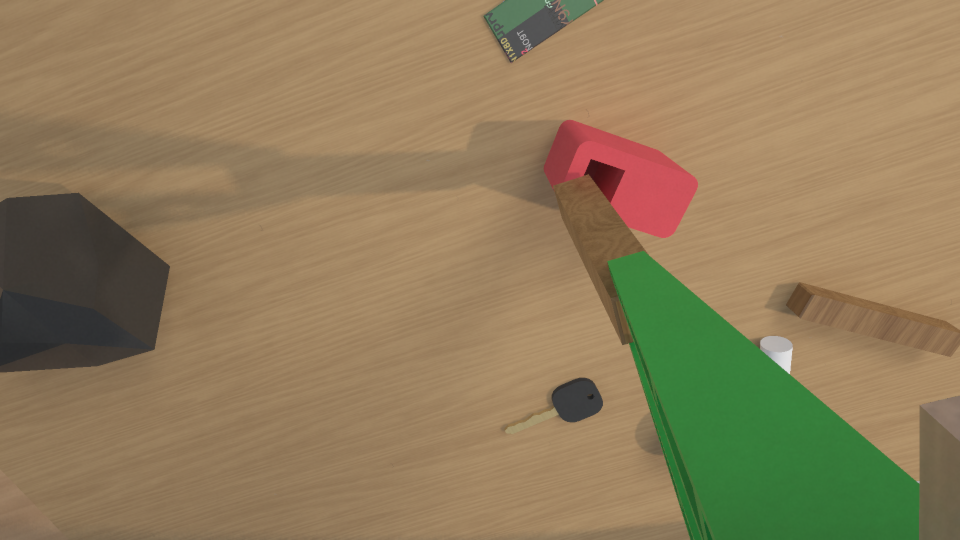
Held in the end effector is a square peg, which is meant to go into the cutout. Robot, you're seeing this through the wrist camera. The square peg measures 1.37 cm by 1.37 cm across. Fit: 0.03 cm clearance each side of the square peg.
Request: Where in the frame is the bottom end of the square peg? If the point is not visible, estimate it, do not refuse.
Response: [574, 196]
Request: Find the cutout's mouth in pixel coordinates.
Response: [600, 182]
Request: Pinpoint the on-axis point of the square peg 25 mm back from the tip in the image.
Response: [588, 219]
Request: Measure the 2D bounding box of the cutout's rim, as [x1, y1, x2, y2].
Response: [575, 158, 625, 204]
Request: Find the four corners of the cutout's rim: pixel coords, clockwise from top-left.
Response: [590, 158], [625, 170], [609, 204], [575, 193]
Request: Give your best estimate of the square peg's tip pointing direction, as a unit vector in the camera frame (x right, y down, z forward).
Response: [-0.04, -0.43, 0.90]
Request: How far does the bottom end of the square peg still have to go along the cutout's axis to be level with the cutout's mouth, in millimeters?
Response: 2.2 mm
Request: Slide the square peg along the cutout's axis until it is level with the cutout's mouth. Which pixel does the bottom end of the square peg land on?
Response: [573, 194]
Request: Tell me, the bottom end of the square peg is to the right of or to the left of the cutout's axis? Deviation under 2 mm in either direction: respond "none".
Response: Left
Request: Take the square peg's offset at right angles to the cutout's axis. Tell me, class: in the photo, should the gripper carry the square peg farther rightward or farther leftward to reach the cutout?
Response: It should carry it farther rightward.
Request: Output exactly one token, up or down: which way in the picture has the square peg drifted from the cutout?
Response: down
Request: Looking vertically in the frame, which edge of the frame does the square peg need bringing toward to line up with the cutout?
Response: The top edge
